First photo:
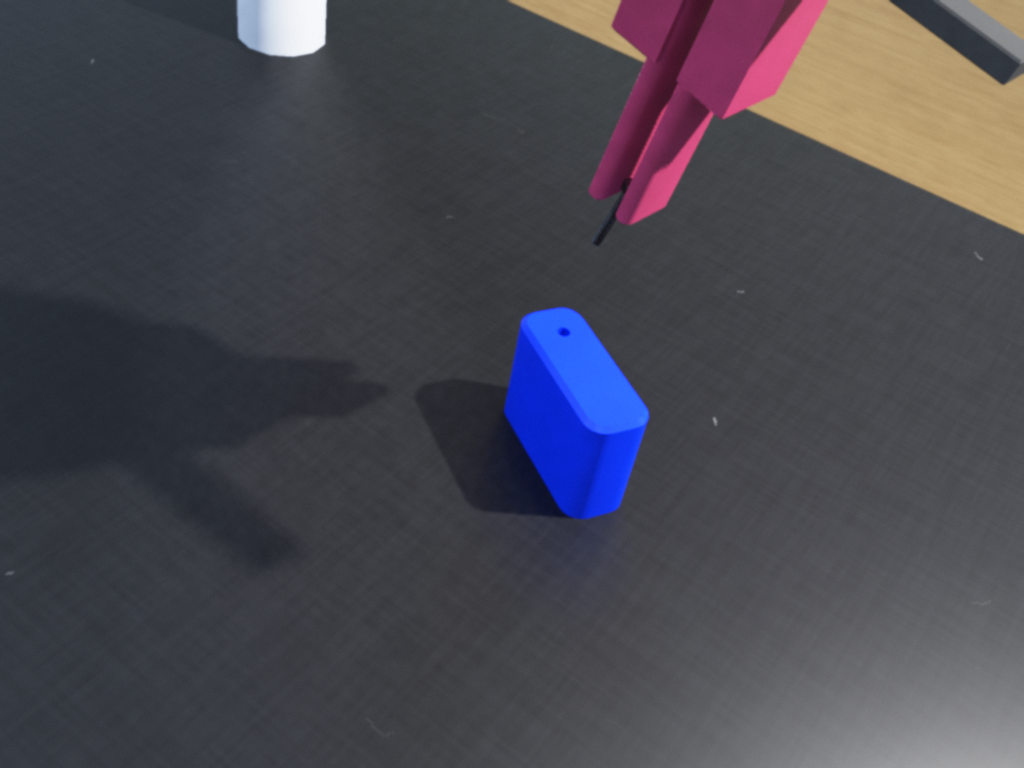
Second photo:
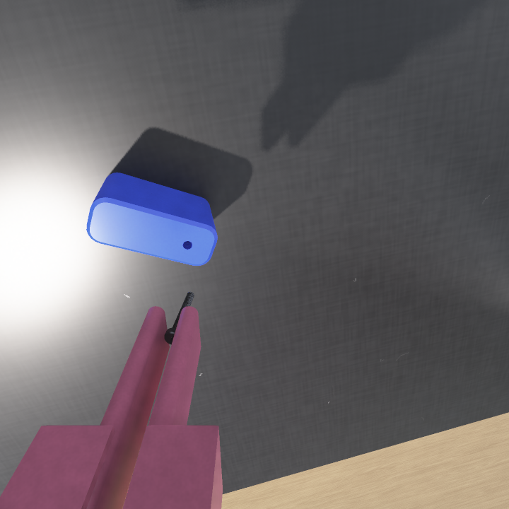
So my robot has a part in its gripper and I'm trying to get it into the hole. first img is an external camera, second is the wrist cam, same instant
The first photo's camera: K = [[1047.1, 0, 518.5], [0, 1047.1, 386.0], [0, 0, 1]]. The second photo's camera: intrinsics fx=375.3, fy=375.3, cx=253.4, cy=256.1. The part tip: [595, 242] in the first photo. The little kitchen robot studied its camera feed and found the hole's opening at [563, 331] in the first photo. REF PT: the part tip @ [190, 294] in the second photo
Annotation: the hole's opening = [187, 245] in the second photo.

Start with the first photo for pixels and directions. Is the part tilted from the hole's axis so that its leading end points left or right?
Left
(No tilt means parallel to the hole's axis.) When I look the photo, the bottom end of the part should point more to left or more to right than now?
right
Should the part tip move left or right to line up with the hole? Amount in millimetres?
Left, 3 mm
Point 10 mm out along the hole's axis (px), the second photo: [188, 255]
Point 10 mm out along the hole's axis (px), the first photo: [569, 308]
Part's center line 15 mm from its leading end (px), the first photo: [617, 209]
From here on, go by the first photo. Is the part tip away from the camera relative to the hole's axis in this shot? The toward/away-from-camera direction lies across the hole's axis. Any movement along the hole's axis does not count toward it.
Yes
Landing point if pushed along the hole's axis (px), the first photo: [575, 326]
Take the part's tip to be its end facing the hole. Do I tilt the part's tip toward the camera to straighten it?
Yes.
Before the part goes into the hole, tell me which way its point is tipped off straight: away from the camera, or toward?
Away
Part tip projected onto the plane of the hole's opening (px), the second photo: [187, 255]
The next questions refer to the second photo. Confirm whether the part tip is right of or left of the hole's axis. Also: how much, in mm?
0 mm
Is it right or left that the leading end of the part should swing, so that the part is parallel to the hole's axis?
Left
